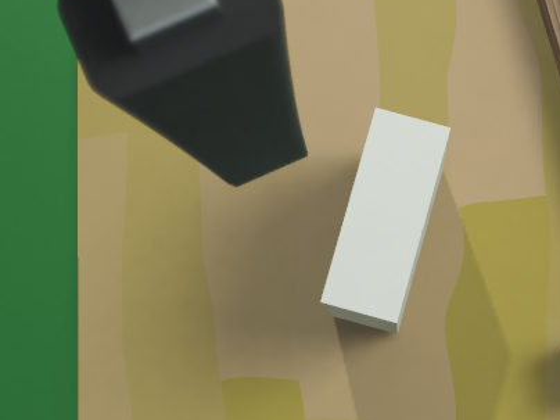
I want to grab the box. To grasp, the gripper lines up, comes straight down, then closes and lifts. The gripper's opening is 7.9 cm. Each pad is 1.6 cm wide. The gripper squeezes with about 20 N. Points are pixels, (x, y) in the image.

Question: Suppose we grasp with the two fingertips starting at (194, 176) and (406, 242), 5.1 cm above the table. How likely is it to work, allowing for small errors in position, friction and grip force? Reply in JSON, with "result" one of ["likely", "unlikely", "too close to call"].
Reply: {"result": "unlikely"}
